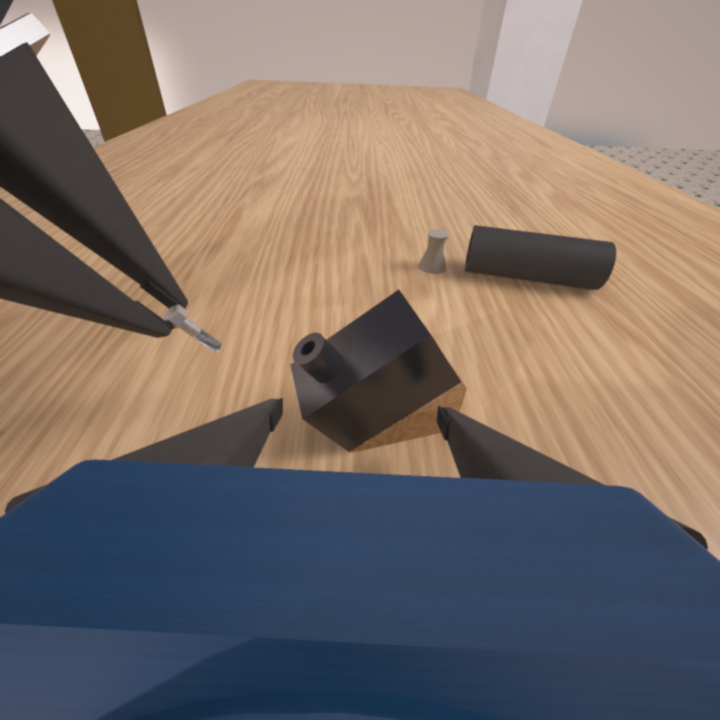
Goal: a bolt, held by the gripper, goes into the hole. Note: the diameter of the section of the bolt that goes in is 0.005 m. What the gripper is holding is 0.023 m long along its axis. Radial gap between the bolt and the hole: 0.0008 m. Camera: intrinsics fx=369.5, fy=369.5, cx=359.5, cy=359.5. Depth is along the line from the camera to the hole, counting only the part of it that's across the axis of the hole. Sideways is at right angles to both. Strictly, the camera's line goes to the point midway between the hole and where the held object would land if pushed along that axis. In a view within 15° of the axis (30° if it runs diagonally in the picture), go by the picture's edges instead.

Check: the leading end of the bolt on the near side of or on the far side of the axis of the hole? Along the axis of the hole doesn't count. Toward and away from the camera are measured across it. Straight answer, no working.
far side

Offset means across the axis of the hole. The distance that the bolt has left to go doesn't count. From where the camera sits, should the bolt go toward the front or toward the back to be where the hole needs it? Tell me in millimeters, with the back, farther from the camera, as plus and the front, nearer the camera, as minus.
-37.6 mm

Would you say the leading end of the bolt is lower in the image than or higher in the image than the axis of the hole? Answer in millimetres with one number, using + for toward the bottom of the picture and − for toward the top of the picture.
21.7

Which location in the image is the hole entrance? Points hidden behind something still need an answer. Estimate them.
x=307, y=348

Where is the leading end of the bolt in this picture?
x=218, y=348

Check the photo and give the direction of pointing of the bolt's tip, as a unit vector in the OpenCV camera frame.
[0.50, 0.53, 0.68]

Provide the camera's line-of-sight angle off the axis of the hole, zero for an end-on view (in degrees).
54°

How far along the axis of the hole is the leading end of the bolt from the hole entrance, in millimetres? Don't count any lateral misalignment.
7.6 mm

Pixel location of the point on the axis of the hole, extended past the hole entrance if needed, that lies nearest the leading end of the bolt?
x=294, y=335

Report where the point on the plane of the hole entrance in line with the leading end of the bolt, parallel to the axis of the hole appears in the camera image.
x=231, y=357
